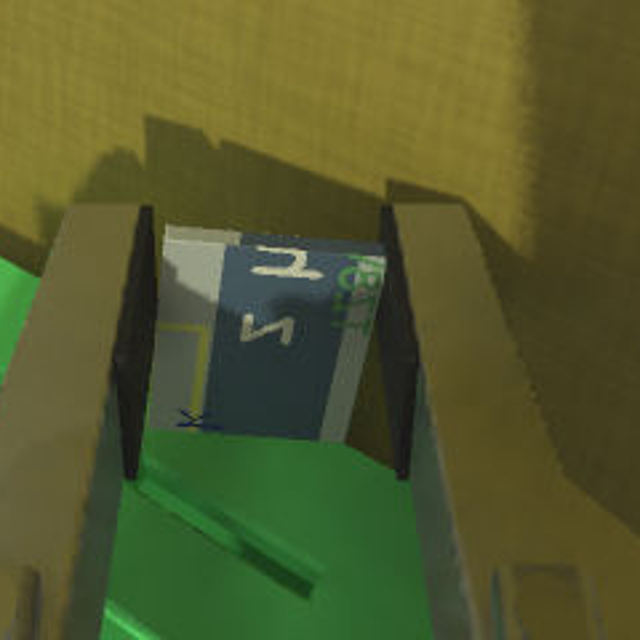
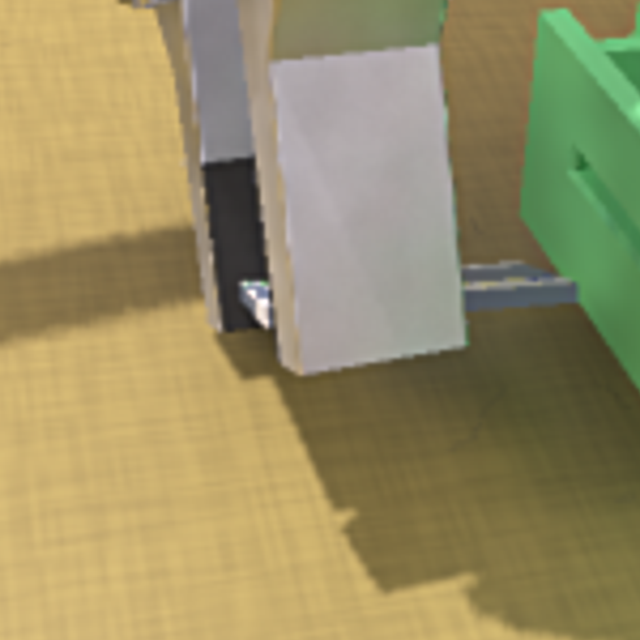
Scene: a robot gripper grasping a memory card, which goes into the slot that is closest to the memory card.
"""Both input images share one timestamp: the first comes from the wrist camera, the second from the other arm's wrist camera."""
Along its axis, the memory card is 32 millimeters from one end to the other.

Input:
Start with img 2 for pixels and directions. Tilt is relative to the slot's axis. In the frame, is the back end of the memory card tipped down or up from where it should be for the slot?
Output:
up
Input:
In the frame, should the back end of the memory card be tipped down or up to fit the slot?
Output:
down
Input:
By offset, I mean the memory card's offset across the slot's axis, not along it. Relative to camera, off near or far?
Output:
Far
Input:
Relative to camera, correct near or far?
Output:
Near
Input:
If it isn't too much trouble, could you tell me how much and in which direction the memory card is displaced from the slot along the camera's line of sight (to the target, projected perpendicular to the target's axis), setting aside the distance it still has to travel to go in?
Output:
3.7 mm away from the camera
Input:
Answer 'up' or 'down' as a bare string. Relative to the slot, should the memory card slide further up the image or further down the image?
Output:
up
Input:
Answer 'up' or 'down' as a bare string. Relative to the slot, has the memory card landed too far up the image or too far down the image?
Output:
down
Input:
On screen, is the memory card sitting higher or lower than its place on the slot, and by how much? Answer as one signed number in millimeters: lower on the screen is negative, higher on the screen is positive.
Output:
-5.7 mm
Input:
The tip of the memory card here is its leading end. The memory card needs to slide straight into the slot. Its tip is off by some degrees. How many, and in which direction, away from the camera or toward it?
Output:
6 degrees, toward the camera.
